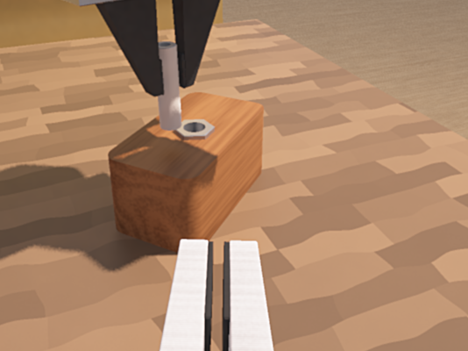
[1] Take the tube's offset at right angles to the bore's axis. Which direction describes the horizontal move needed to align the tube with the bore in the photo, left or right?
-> Right

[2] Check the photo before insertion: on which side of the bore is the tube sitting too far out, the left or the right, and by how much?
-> The left, 12.7 mm

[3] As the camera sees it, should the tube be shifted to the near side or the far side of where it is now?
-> the far side

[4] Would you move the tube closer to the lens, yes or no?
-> No

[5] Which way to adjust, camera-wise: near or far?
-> Far.
